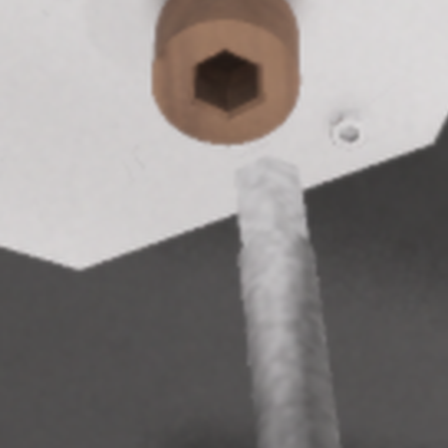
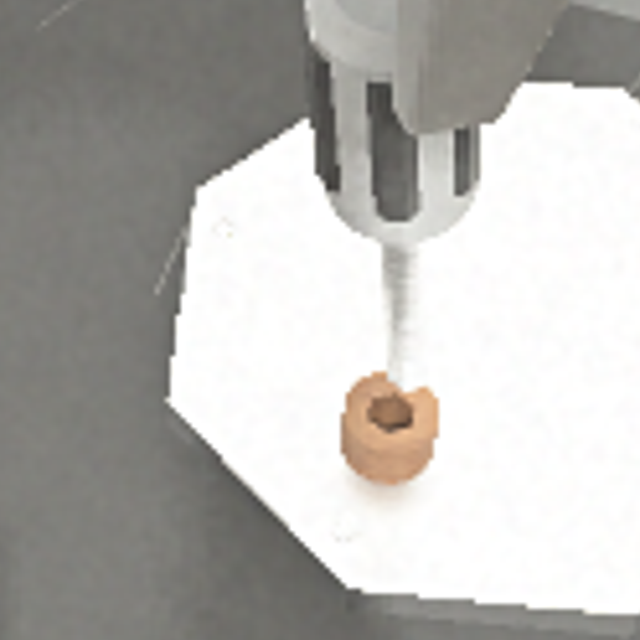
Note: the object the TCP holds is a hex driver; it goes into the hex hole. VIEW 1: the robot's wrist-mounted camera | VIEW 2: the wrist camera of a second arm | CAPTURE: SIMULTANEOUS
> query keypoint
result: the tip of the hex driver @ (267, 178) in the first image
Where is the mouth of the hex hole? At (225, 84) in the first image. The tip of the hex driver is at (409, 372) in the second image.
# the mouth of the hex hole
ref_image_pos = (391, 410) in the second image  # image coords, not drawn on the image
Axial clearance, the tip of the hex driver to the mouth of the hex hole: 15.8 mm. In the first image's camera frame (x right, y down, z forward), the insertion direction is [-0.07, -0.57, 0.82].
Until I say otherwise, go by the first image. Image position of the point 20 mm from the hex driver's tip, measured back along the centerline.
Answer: (286, 341)

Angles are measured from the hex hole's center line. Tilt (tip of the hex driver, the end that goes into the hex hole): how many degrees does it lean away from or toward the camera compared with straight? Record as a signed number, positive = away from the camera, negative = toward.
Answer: -7°

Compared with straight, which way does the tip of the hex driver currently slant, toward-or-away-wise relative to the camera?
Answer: Toward the camera

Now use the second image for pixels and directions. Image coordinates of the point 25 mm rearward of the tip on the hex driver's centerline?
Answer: (405, 285)

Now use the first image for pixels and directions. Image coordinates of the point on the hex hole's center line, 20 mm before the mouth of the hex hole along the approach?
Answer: (221, 206)

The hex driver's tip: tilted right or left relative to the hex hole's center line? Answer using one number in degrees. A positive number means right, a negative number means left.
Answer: -5

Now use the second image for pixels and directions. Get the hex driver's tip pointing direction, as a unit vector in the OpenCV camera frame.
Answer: [0.13, 0.52, 0.84]

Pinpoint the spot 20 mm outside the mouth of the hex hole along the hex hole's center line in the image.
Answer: (402, 332)

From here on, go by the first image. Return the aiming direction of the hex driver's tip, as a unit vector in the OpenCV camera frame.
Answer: [-0.14, -0.67, 0.73]

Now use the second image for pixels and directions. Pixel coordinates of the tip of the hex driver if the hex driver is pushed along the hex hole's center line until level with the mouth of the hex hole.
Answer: (400, 433)

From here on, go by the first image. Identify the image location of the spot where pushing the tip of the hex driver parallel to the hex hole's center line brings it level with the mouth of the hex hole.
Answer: (267, 84)

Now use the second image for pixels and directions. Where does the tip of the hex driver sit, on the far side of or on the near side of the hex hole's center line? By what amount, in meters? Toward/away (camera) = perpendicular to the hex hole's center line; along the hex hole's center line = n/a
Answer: near side, 0.0036 m
